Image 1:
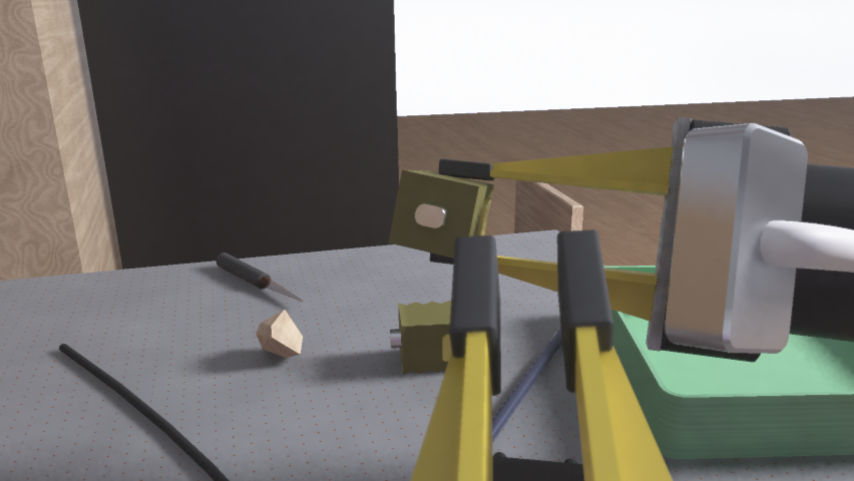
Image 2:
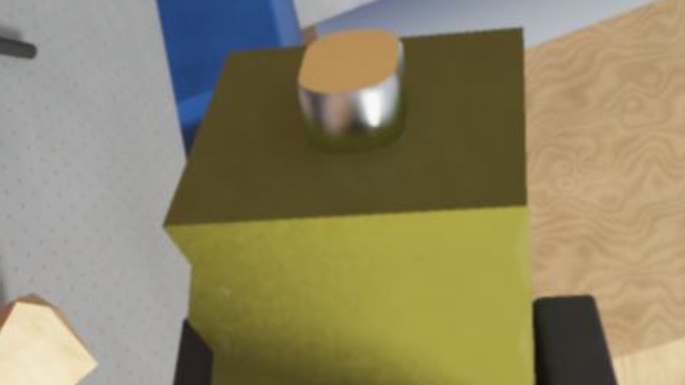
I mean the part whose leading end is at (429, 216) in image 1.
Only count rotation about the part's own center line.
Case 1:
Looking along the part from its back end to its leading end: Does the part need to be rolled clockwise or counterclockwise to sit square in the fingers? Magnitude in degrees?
6.2° clockwise
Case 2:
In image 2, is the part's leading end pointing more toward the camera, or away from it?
Toward
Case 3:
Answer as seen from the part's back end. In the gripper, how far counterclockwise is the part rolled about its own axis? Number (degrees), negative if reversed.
6.2
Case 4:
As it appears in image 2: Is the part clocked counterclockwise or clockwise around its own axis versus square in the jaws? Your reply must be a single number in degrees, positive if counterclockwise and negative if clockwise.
-6.2
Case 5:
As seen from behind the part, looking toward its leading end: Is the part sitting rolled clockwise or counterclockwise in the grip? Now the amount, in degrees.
6.2° counterclockwise
